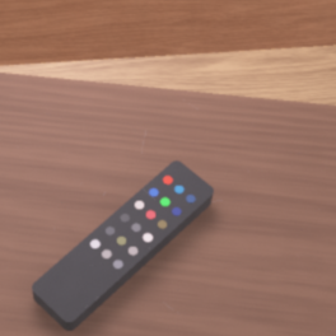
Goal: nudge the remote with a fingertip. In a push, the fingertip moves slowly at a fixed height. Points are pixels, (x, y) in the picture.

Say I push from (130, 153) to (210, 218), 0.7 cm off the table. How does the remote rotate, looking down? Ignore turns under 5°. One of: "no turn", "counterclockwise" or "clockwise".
clockwise
